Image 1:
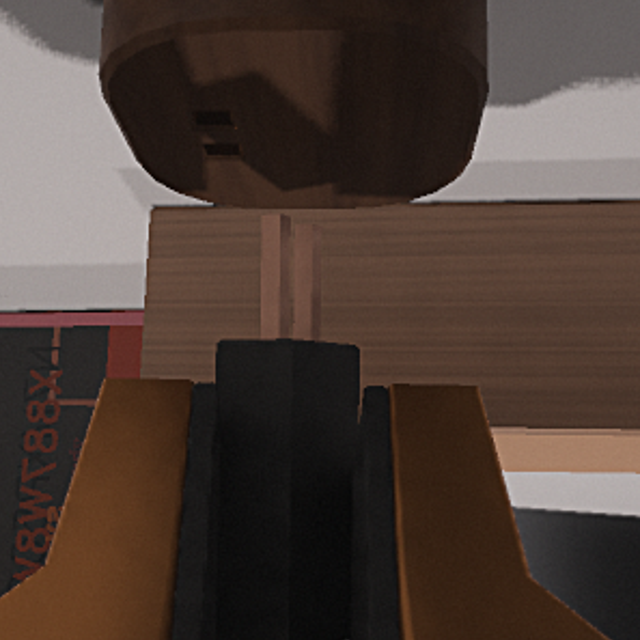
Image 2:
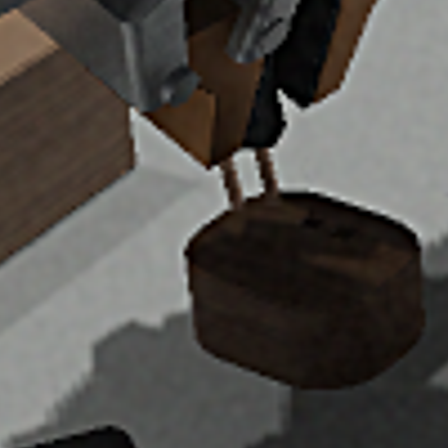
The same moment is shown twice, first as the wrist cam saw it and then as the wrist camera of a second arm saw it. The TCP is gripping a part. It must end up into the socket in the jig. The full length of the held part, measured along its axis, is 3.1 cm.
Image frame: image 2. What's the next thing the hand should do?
Tilt the part's rear end 8.2° to the right and 6.9° nearer to the camera, pivoting on its tip. Twist it 24.1° clockwise, as seen from its rear end. Shift the part 9.0 mm to the right and 1.3 mm nearer to the camera. Then slide it straight in.

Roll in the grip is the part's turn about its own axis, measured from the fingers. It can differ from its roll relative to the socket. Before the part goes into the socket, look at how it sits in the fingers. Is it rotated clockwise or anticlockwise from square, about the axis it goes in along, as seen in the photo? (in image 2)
It's rotated anticlockwise from square.

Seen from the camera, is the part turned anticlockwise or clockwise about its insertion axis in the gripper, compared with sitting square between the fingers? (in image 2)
Anticlockwise
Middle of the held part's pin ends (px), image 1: (292, 221)
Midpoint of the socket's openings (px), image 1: (216, 137)
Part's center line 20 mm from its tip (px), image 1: (289, 491)
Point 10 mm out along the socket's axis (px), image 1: (210, 277)
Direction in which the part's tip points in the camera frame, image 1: [0.01, -1.00, 0.04]
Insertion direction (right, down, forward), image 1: [0.03, -0.97, 0.23]
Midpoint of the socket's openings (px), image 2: (327, 226)
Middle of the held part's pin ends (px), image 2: (256, 205)
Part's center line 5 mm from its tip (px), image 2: (247, 170)
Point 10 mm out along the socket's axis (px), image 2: (322, 159)
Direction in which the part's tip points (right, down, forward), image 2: [0.19, 0.84, 0.51]
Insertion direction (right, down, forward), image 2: [0.04, 0.79, 0.61]
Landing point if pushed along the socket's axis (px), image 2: (258, 227)
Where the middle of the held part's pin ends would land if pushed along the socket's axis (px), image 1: (293, 179)

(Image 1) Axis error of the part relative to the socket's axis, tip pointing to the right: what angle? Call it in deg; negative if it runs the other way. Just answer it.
-1.2

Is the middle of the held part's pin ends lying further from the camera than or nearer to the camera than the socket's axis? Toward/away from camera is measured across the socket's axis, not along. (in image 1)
Further

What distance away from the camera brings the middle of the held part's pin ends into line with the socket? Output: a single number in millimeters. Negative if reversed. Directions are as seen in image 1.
-7.1
